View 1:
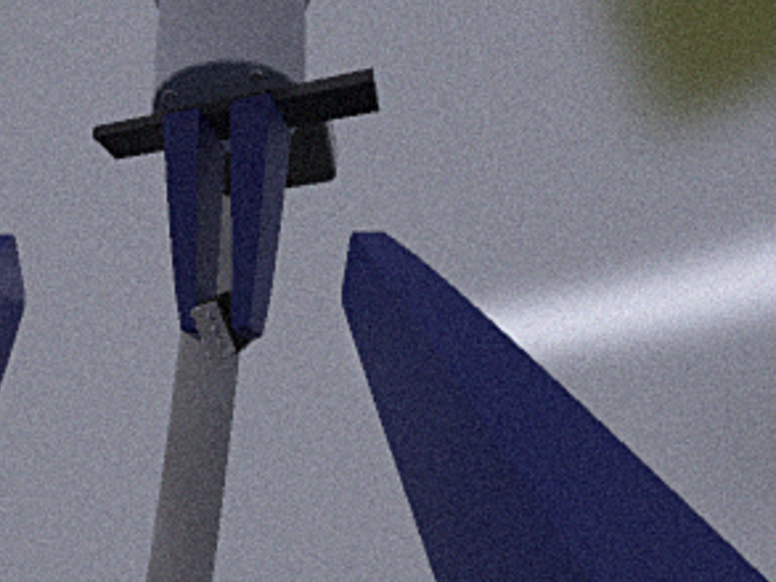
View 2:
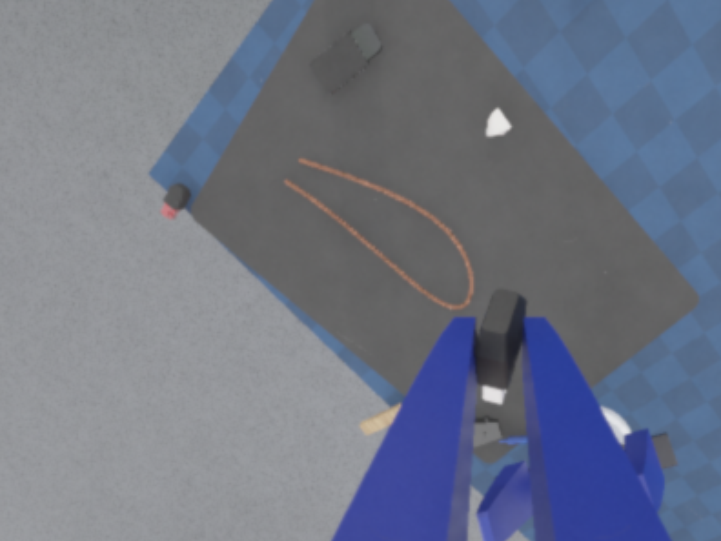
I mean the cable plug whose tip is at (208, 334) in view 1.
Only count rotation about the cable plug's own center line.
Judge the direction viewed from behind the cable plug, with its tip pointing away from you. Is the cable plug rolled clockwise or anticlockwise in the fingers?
clockwise
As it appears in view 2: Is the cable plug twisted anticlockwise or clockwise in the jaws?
clockwise
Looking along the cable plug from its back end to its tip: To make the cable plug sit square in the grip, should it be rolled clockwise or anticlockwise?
anticlockwise
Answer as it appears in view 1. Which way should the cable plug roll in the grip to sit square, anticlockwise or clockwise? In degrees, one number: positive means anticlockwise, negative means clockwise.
-16
